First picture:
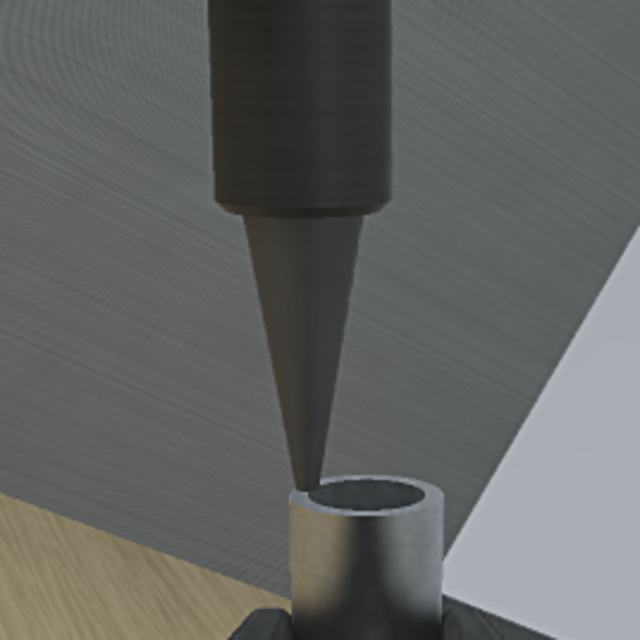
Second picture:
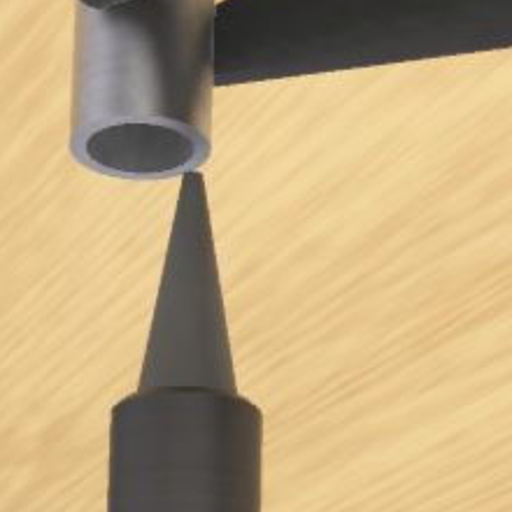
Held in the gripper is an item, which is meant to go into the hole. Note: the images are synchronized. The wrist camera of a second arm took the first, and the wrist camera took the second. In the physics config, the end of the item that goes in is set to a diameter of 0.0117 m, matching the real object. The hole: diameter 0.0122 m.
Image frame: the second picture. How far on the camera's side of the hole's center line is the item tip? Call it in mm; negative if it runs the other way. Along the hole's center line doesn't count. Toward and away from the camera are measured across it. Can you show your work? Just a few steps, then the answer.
The second picture: tip at (193, 175), hole at (140, 149)
The first picture: tip at (307, 489), hole at (366, 494)
Let g be the gap along the axis, d the offset away from the second picture's camera, and s the offset to the right in the second picture
s ≈ 6.1 mm
In the second picture it looks 2.6 mm out along the axis: 0.9 g + 0.44 d - 0.01 s = 2.6
In the first picture it looks -6.0 mm across the axis (right is positive): -0.82 d - 0.57 s = -6.0
Solving: g = 1.5 mm, d = 3.1 mm
Final answer: -3.1
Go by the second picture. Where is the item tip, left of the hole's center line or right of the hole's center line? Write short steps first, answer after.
Tip at (193, 175), hole at (140, 149)
Gap along the axis ≈ 1.5 mm
Pushed straight in, it lands at (193, 163)
Its miss has a component of 53.8 px right
Scale that way ≈ 8.88 px/mm
Offset = 53.8 / 8.88 = 6.1 mm
Final answer: Right
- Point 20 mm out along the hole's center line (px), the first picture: (366, 298)
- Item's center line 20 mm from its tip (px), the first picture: (304, 287)
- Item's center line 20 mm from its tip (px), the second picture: (188, 343)
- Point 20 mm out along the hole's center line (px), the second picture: (134, 319)
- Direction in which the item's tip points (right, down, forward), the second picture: [0.03, -0.99, 0.17]
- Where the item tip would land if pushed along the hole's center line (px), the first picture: (307, 503)
